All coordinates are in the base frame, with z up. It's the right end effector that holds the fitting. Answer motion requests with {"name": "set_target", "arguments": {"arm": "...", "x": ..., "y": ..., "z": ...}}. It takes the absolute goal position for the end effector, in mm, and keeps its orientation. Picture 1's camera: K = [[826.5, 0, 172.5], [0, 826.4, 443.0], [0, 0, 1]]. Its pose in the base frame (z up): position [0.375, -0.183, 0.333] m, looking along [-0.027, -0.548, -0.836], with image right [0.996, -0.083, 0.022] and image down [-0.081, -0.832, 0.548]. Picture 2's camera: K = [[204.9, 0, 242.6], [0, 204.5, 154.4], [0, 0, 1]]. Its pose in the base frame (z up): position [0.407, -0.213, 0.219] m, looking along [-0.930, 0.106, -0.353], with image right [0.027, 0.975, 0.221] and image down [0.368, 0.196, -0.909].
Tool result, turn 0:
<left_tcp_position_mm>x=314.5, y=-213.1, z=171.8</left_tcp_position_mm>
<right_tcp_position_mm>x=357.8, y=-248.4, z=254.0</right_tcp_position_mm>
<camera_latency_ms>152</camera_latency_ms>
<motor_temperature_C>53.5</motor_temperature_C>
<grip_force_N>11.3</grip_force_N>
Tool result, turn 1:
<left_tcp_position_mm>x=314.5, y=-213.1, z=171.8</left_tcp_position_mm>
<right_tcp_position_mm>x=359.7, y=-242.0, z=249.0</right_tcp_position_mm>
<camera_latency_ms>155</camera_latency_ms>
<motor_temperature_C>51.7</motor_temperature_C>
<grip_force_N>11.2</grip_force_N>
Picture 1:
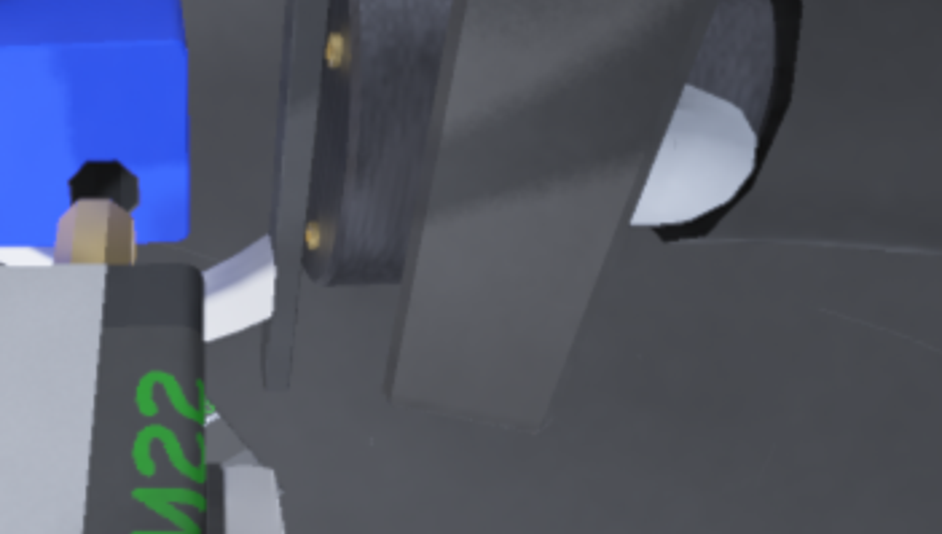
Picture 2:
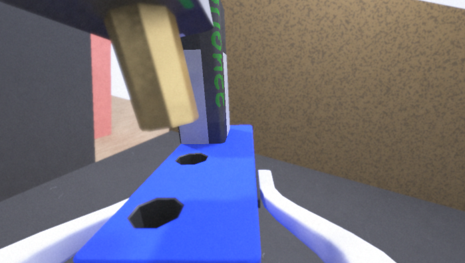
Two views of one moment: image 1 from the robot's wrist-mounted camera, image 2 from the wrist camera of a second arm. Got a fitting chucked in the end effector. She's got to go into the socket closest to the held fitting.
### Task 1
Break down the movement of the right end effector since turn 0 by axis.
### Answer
x=1.9, y=6.4, z=-5.0
